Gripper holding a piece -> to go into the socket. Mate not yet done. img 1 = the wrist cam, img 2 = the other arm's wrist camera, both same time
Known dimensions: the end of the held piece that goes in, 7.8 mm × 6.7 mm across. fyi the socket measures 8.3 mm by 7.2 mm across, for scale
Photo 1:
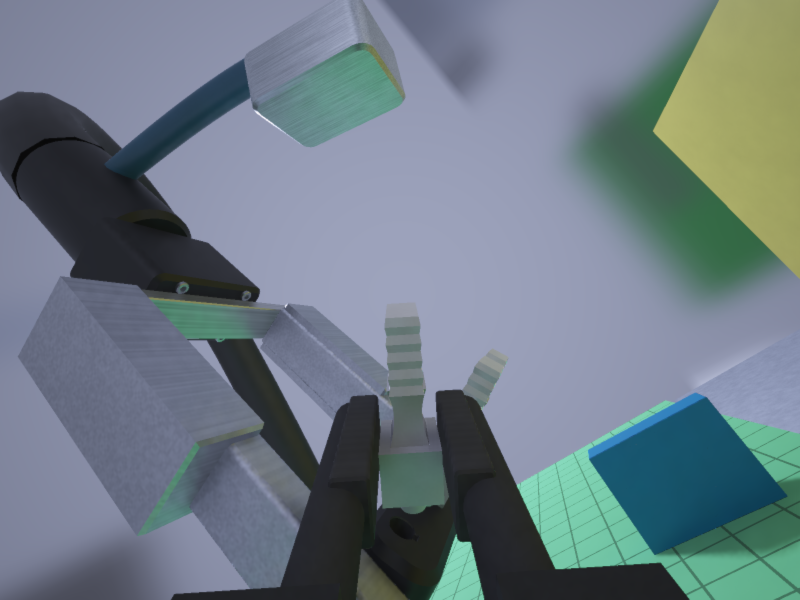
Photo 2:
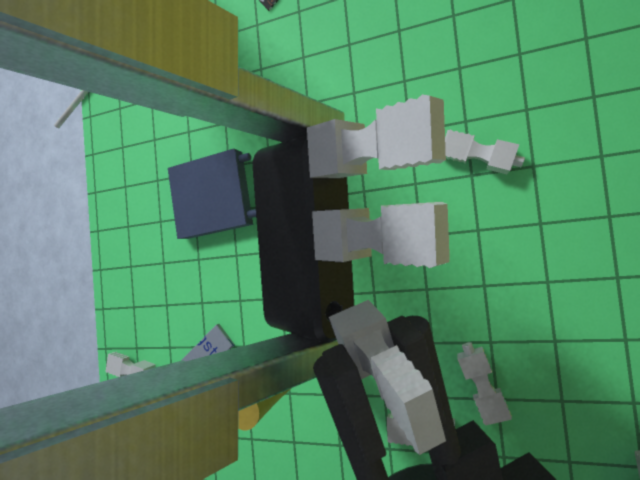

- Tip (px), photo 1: (413, 505)
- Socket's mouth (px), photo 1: (402, 527)
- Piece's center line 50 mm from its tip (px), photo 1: (401, 313)
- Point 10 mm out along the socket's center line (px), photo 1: (419, 495)
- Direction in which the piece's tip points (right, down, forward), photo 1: [0.06, 0.98, 0.16]
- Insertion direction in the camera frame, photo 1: [-0.44, 0.89, 0.10]
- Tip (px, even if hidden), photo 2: (349, 320)
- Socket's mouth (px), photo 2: (333, 311)
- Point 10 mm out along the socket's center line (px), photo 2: (353, 315)
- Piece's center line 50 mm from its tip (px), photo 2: (423, 420)
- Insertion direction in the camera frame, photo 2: [-0.68, -0.01, 0.73]
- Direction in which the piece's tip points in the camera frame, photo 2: [-0.27, -0.27, 0.92]
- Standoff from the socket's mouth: 8.0 mm
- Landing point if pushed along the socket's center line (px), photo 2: (333, 317)
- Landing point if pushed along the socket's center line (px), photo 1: (399, 531)

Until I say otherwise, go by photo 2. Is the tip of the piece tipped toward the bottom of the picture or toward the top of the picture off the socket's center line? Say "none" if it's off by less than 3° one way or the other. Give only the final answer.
Up

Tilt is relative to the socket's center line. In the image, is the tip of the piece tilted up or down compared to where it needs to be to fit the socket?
up

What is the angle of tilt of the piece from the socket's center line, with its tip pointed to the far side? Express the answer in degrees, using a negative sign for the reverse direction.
21

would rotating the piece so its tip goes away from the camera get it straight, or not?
no

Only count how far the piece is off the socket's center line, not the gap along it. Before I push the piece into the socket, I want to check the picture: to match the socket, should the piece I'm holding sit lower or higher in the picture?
higher

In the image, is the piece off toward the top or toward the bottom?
Bottom

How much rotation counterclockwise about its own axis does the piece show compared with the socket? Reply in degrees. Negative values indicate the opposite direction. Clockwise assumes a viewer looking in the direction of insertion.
21

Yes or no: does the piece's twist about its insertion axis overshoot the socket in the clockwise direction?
No

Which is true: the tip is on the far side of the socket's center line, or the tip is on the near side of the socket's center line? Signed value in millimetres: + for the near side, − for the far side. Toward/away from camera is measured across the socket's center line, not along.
-0.7

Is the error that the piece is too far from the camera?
Yes
